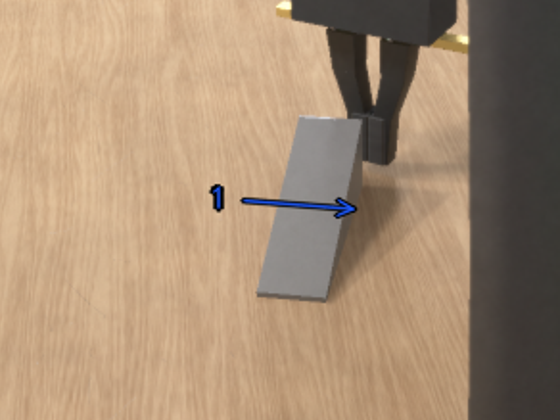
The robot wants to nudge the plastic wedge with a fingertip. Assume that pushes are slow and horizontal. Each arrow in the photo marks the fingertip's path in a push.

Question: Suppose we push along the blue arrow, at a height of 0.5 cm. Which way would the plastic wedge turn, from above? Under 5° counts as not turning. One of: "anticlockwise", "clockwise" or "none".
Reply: clockwise
